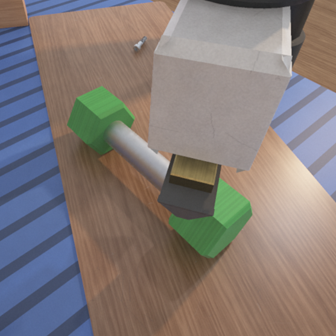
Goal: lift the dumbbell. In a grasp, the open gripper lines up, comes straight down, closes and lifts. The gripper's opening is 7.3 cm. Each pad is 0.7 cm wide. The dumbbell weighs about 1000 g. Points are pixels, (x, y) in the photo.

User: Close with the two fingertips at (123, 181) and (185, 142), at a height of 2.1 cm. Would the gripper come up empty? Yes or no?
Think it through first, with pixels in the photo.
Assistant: Way in: clear.
The fingers overlap it by 1.6 cm from their tips.
Width at the pads: 2.3 cm
Once gripped, the pads press on it head-on.
Weight: about 1000 g
Center of mass: (149, 162), 0.1 cm horizontally from the middle of where it's gripped
The pads can hold that.
Answer: No
